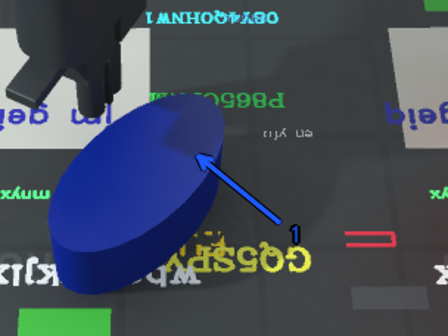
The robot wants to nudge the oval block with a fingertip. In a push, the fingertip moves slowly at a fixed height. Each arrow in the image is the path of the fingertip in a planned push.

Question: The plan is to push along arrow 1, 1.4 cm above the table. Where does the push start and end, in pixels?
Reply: From [278, 222] to [198, 156]

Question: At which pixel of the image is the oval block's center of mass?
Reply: [138, 193]

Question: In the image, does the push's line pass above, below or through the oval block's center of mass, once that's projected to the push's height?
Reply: Above it

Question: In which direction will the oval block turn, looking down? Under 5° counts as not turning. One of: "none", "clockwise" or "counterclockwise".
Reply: counterclockwise
